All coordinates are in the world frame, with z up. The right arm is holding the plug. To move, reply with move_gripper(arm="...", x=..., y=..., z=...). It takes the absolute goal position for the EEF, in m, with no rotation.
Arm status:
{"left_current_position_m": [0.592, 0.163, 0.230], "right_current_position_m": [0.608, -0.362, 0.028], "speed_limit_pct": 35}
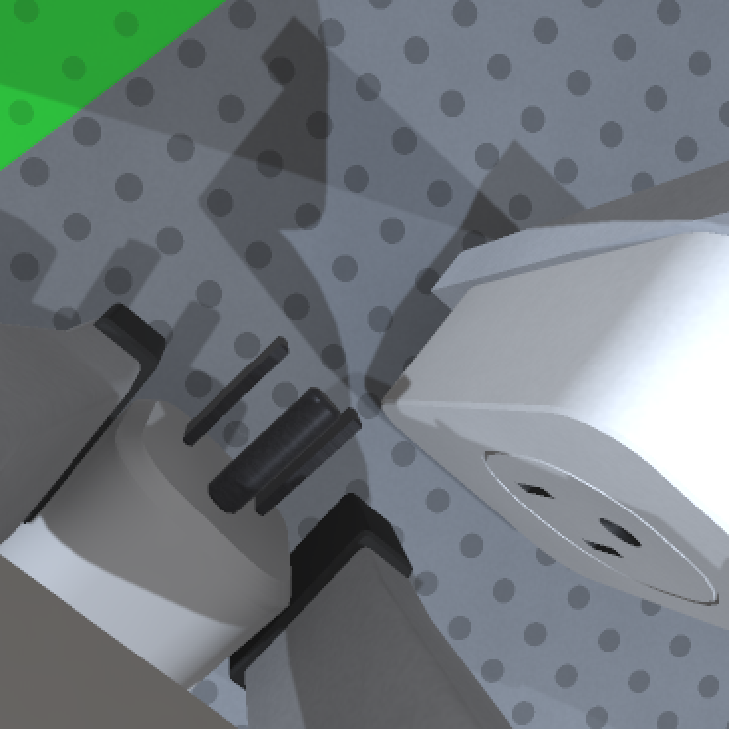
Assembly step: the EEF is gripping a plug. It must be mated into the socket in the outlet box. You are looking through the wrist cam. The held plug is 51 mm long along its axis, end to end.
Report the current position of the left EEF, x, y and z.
[0.592, 0.163, 0.230]
